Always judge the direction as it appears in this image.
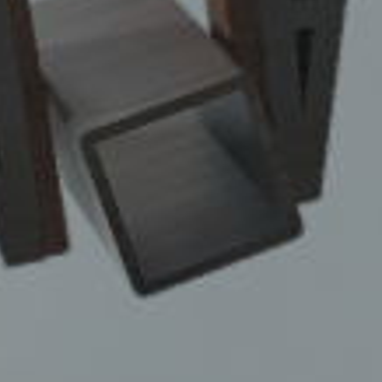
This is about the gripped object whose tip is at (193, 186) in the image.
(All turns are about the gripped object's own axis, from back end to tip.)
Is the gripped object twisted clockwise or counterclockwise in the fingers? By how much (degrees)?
counterclockwise, 9.2°

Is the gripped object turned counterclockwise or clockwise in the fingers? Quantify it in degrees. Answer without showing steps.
counterclockwise, 9.2°
